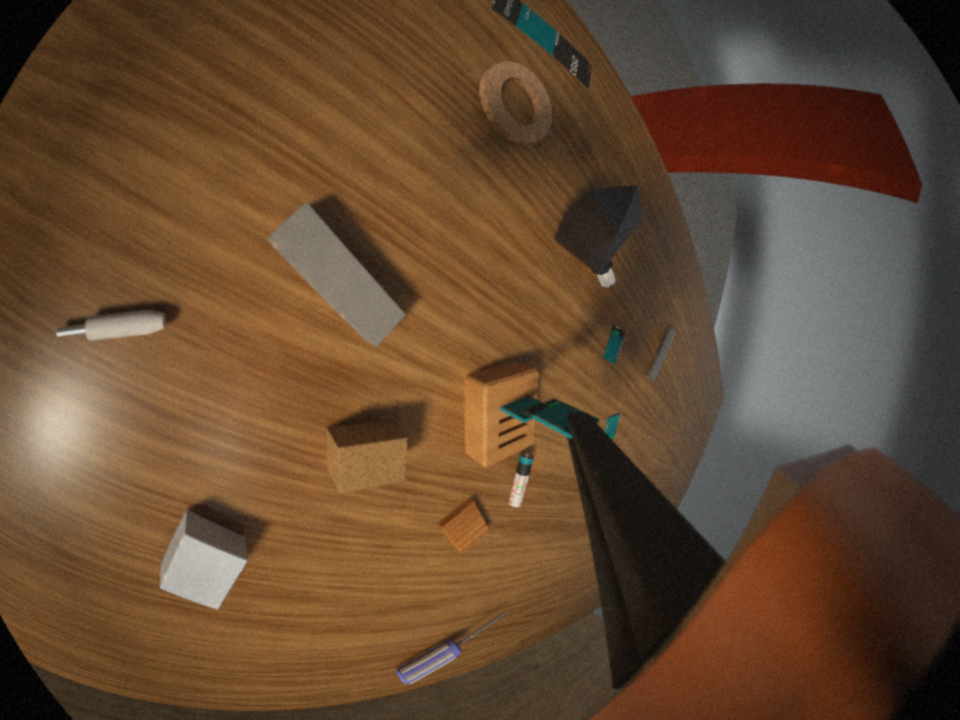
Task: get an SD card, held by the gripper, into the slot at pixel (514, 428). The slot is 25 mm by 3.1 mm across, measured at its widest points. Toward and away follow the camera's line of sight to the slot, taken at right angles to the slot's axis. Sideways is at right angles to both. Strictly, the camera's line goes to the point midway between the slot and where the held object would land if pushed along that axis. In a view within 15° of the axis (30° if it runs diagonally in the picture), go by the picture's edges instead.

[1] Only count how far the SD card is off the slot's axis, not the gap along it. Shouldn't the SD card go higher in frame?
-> No
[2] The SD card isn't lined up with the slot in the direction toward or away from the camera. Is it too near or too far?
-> Too near
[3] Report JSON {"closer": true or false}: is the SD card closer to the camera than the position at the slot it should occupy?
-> {"closer": true}
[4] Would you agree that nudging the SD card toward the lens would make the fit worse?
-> Yes
